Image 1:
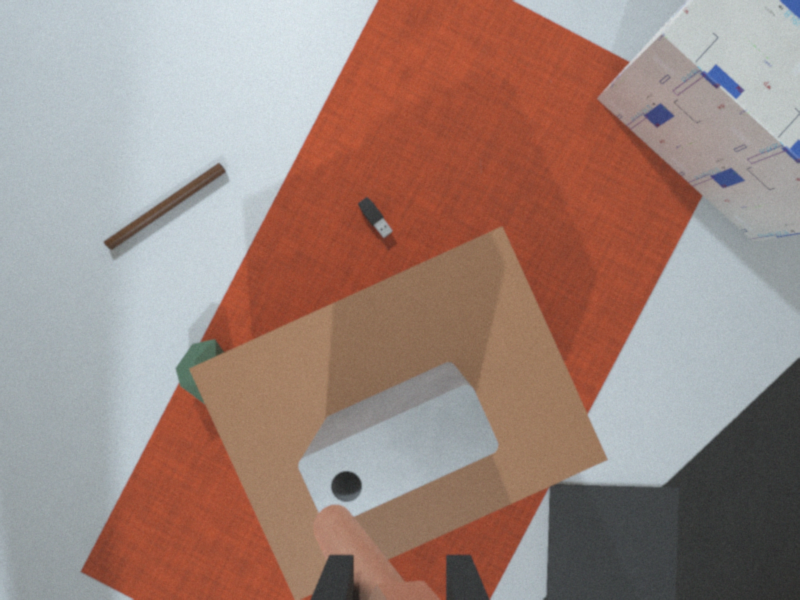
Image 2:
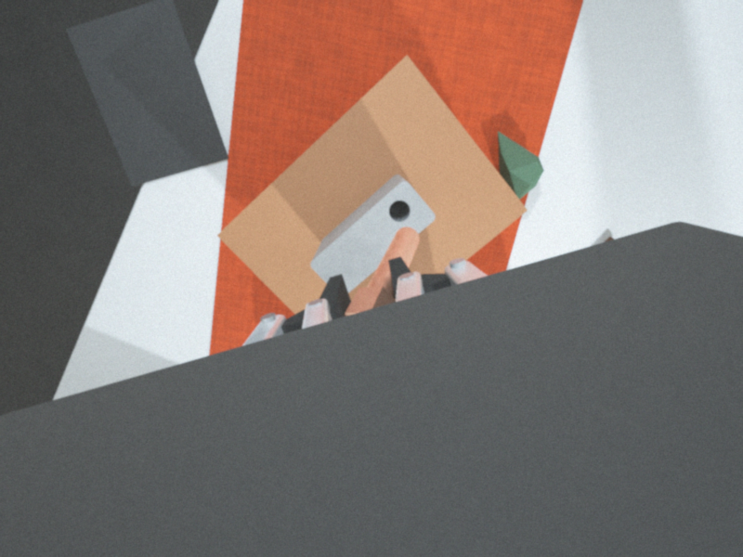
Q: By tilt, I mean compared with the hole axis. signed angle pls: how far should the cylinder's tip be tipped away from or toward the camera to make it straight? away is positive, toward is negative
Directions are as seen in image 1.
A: -13°
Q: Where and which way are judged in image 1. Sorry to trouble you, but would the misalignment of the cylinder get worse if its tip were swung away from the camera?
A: Yes
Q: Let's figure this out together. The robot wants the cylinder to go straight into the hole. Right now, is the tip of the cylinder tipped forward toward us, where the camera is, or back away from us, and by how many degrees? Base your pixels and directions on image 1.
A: Back away from us, 13 degrees.
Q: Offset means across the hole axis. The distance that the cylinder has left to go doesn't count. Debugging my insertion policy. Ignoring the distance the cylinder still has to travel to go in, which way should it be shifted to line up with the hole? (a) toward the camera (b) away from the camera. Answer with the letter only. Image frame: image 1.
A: b
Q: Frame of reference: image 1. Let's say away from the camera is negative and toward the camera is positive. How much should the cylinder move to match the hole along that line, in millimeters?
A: -6.6 mm
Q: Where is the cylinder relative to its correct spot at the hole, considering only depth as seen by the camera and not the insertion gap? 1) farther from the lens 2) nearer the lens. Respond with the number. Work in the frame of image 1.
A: 2
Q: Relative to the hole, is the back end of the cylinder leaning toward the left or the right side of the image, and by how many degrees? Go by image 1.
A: Toward the right side, 16 degrees
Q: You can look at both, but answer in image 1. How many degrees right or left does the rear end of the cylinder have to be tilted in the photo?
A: 16° left.
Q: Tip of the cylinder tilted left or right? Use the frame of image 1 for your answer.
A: Left
